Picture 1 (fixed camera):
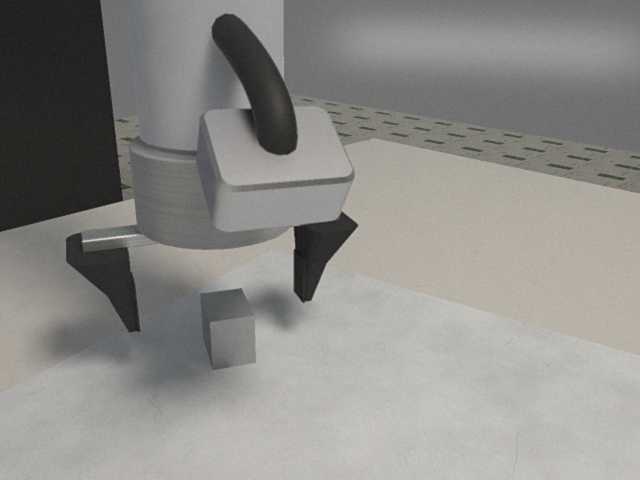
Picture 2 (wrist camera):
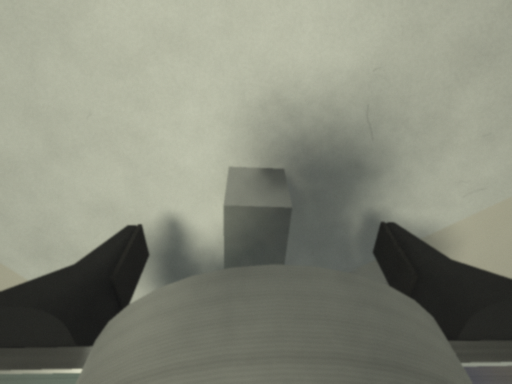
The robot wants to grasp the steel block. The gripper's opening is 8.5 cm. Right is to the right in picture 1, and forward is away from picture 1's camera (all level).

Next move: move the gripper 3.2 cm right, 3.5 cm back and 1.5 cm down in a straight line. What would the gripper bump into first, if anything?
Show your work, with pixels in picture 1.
Path of the gripper's tip: (222, 310) to (279, 373)
Height above the table: 2.5 cm to 1.0 cm
Nothing is in the way.
Answer: Nothing
